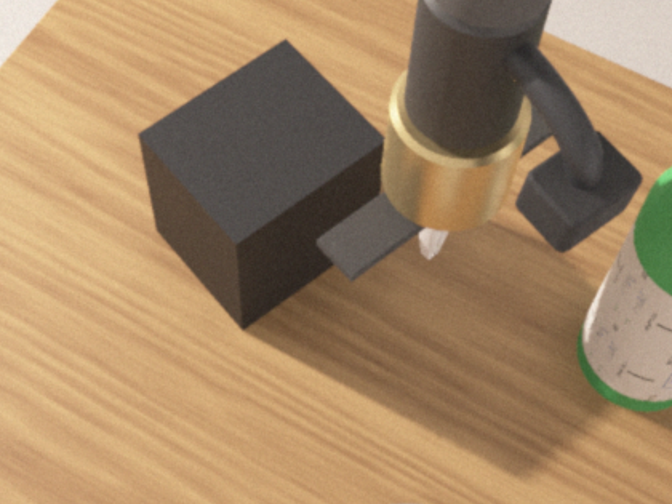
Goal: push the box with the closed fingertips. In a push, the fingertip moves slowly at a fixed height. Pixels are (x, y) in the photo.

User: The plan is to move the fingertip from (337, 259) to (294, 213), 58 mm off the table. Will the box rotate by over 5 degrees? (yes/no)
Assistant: no
